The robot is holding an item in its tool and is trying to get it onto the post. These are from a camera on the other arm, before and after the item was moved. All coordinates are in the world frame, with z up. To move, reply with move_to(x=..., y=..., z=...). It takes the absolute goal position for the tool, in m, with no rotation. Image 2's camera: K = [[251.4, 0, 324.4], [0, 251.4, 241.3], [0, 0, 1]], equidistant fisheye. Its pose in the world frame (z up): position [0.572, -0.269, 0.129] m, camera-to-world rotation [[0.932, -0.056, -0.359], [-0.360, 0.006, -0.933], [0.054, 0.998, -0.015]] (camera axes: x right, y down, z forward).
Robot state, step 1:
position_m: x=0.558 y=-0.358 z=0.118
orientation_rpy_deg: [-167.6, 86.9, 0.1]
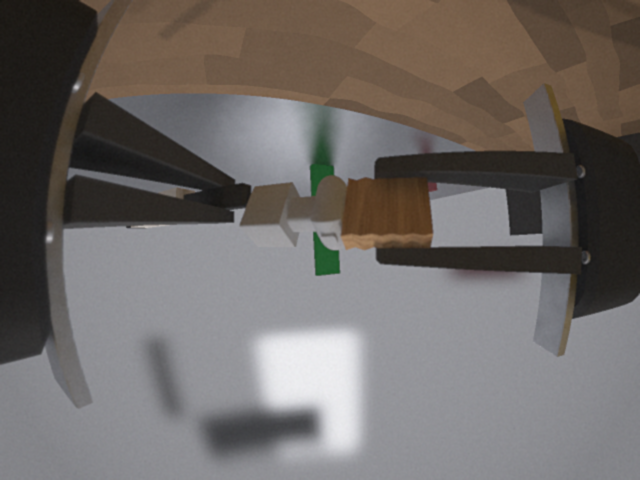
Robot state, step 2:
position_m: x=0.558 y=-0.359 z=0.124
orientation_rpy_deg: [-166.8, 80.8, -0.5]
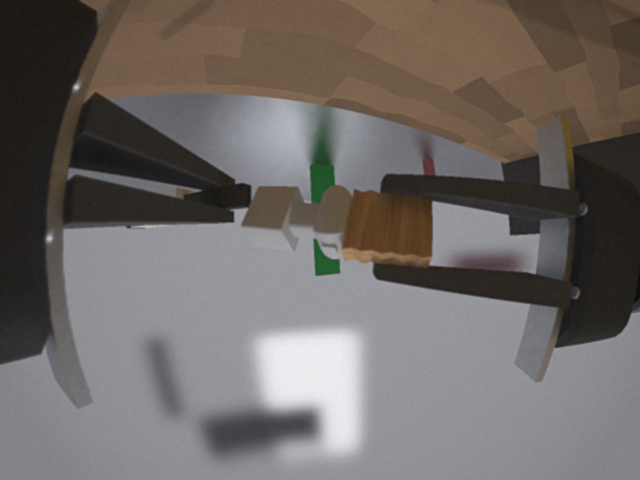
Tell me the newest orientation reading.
[-166.8, 80.8, -0.5]
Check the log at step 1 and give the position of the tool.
x=0.558 y=-0.358 z=0.118
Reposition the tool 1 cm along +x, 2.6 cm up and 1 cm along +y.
move_to(x=0.568, y=-0.349, z=0.150)
